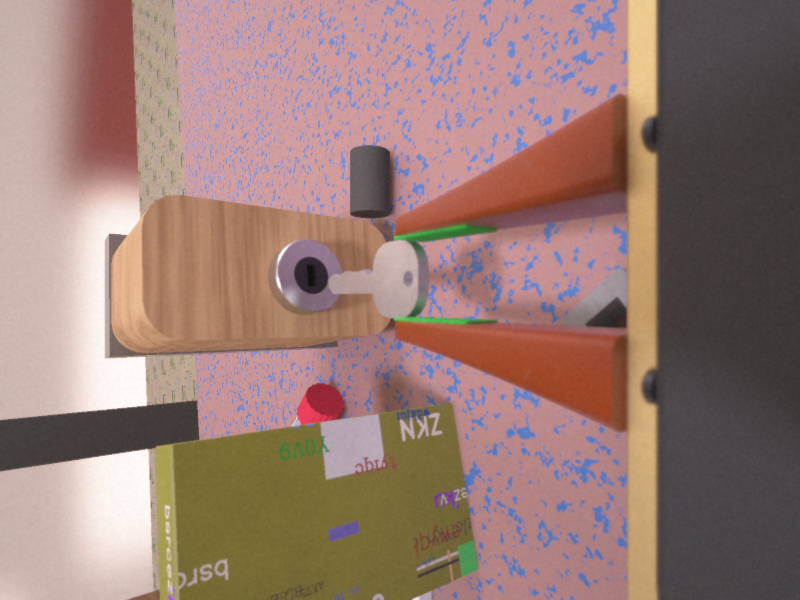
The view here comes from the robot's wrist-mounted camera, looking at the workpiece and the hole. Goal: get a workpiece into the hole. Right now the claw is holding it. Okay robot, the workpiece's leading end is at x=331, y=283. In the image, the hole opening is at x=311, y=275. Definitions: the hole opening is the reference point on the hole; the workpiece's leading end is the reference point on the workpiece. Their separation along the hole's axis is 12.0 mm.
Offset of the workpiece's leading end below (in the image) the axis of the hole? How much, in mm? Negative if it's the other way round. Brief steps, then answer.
Leading end at x=331, y=283, hole at x=311, y=275
Gap along the axis ≈ 12.0 mm
Pushed straight in, it lands at x=313, y=289
Its miss has a component of 14.2 px down in the image
Scale that way ≈ 2.98 px/mm
Offset = 14.2 / 2.98 = 4.8 mm
Final answer: 4.8
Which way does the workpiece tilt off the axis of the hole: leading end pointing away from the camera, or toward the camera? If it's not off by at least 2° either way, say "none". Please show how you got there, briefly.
Leading end at x=331, y=283
30 mm back along its center line: x=386, y=280
If it were straight, that would be at x=387, y=263
The difference has a component of 6.7 px toward the camera
At about 2.89 px/mm, that's 6.7 / 2.89 = 2.3 mm
Its tail end leans asin(2.3 / 30) = 4° that way, so its leading end points away from the camera
Final answer: Away
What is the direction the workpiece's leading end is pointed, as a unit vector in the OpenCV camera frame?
[-0.60, 0.00, 0.80]
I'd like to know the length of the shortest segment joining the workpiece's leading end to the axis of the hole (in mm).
4.9
